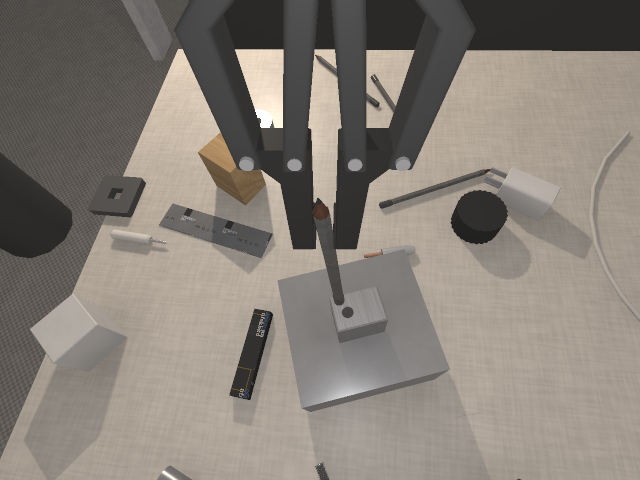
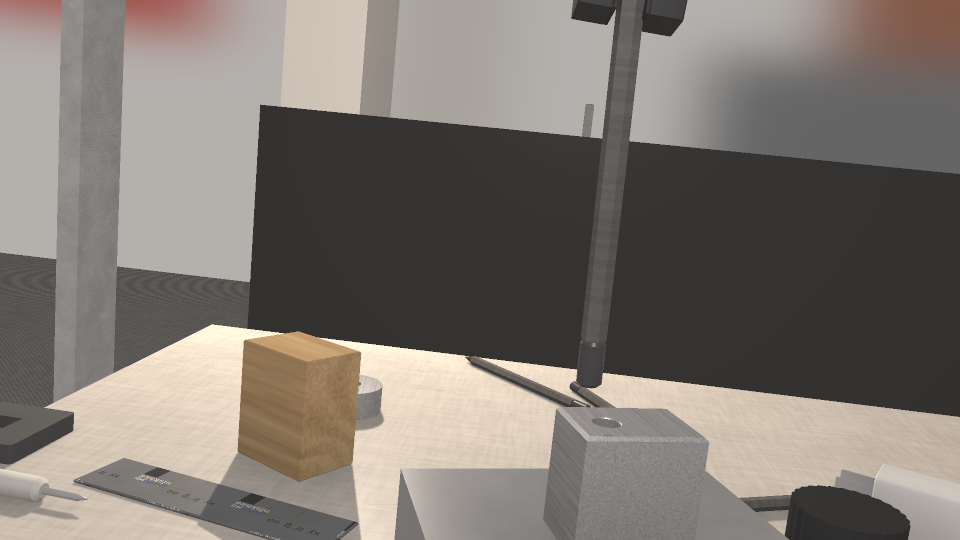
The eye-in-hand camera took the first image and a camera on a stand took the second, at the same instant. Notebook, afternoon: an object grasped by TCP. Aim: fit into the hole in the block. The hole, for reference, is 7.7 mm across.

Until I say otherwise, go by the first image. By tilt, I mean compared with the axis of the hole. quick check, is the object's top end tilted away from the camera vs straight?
no
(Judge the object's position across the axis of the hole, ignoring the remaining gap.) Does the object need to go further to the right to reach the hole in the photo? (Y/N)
Y
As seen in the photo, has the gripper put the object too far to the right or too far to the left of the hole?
It has put it too far to the left.
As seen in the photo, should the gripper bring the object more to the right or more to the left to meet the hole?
It should bring it more to the right.
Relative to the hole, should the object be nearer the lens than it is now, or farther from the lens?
Nearer
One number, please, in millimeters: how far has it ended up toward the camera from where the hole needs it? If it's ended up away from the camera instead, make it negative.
-5.8 mm
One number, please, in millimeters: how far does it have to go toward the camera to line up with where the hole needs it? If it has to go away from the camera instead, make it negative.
+5.8 mm
